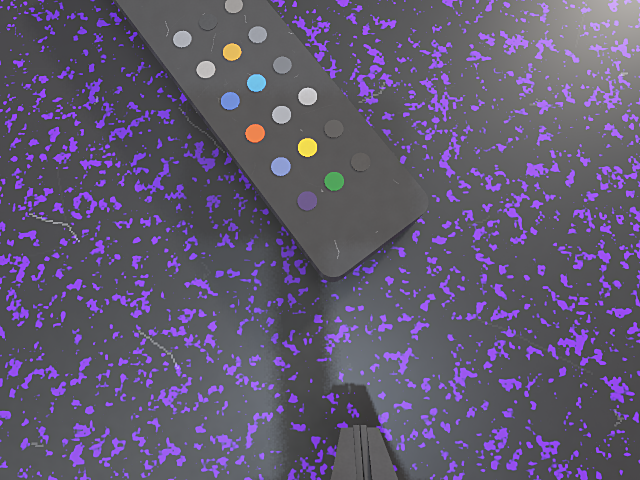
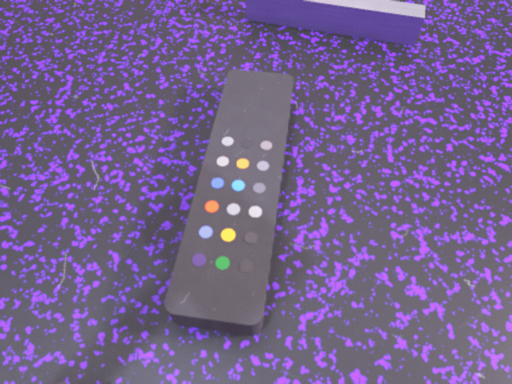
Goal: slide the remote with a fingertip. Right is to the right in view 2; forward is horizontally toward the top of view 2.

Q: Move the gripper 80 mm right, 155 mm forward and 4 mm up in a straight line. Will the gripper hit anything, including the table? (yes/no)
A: no
